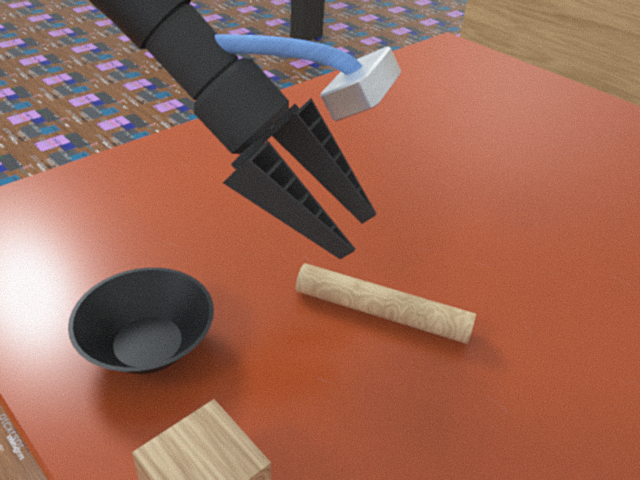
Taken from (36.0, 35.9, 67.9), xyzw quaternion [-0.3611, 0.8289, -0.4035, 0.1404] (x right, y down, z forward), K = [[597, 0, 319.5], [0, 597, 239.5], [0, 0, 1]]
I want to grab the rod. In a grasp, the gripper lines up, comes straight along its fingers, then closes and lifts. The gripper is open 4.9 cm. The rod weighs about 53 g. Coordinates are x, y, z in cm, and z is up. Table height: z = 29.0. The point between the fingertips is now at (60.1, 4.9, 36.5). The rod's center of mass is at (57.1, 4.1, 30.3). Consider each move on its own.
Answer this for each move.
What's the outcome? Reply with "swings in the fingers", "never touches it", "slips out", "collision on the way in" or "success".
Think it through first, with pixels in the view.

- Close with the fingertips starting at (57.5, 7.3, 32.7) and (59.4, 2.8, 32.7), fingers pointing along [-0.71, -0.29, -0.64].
Open fingertips: (358, 298) and (377, 263)
Their height above the table: 3.7 cm
Way in: clear.
Between the pads: nothing. They close 0.5 cm to the side of it.
Answer: never touches it

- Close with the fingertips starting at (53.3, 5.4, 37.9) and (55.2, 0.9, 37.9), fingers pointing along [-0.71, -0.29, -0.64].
Open fingertips: (422, 267) and (438, 231)
Their height above the table: 8.9 cm
Way in: clear.
Between the pads: nothing. They close 7.3 cm to the side of it.
Answer: never touches it

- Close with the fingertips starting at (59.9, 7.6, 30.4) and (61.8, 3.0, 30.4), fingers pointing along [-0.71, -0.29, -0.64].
Open fingertips: (333, 302) and (353, 269)
Their height above the table: 1.4 cm
Way in: clear.
The fingers overlap it by 2.9 cm from their tips.
Width at the pads: 2.6 cm
Once gripped, the pads press on it head-on.
Weight: about 53 g
Center of mass: (383, 302)
The pads can hold that.
Answer: success

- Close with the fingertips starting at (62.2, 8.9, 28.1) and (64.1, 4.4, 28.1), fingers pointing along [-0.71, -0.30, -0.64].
Open fingertips: (303, 314) and (323, 280)
Their height above the table: -0.9 cm
Way in: a finger hits the table at (303, 267).
Answer: collision on the way in
